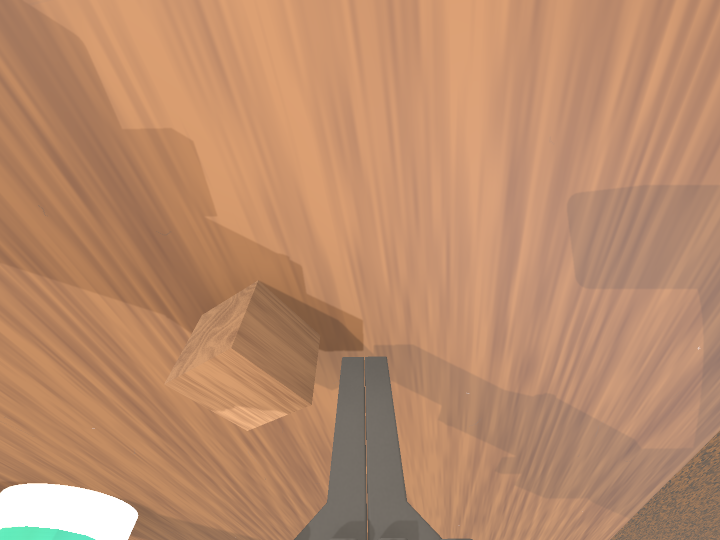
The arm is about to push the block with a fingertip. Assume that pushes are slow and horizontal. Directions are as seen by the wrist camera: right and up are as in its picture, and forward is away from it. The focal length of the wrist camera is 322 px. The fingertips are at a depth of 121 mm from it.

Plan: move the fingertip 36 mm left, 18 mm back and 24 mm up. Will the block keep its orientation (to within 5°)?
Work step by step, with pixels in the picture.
The push goes from (364, 371) to (252, 315).
In the picture, it goes mostly left.
The center of mass is at (252, 356). Projected to the push's height, it's at (254, 352).
The push's line passes above the center of mass.
Pushing left, above the center of mass, turns it counterclockwise.
Answer: No

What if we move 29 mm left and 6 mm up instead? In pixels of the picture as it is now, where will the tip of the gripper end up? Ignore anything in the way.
(287, 356)

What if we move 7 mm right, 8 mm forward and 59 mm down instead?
(381, 512)
